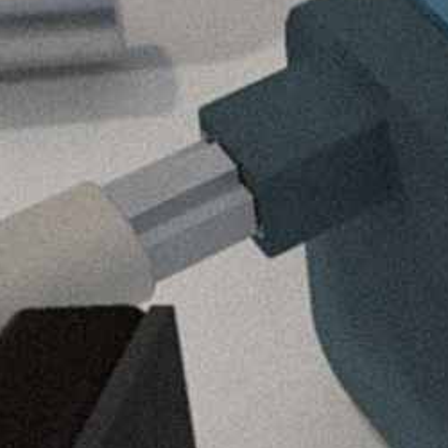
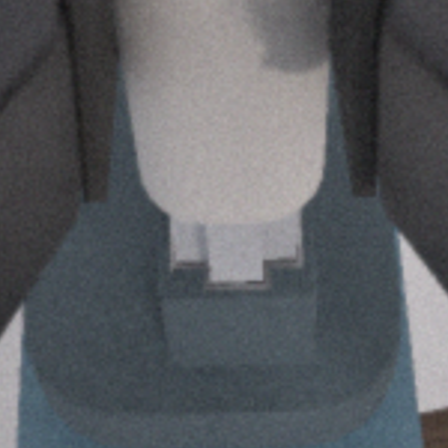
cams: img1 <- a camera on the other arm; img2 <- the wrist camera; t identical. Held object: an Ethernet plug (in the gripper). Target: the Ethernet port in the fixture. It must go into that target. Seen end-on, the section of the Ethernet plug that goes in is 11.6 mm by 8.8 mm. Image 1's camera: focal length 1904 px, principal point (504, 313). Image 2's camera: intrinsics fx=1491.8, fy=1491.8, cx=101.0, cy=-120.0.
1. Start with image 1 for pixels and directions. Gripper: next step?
It's lined up and straight, so guide it straight in.
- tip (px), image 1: (231, 185)
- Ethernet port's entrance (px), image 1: (233, 184)
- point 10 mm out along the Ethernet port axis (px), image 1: (160, 219)
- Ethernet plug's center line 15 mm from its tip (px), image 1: (122, 238)
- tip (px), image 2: (235, 229)
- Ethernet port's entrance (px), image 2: (235, 230)
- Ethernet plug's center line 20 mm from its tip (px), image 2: (229, 135)
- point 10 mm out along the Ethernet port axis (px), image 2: (232, 185)
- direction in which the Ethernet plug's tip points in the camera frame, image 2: [0.10, 0.60, 0.79]
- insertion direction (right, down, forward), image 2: [0.09, 0.60, 0.79]
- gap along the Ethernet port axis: 0.2 mm
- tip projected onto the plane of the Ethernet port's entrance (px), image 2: (235, 230)
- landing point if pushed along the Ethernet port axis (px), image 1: (233, 184)

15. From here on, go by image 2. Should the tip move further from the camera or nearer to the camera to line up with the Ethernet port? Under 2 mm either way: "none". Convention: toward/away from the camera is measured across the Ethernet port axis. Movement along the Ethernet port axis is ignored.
none

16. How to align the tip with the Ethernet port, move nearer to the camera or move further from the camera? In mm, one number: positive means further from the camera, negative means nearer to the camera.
0.0
